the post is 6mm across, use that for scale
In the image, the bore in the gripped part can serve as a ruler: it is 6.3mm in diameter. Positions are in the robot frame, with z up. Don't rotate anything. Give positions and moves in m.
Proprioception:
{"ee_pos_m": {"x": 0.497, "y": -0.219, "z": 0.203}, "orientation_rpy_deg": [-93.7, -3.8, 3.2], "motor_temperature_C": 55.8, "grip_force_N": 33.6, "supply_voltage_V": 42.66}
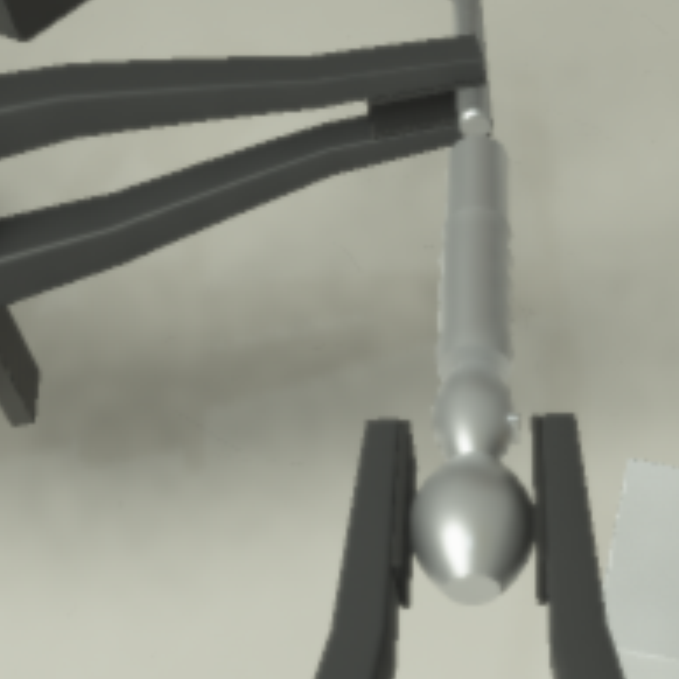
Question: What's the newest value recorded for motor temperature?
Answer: 55.8 C
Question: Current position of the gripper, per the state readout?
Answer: {"x": 0.497, "y": -0.219, "z": 0.203}
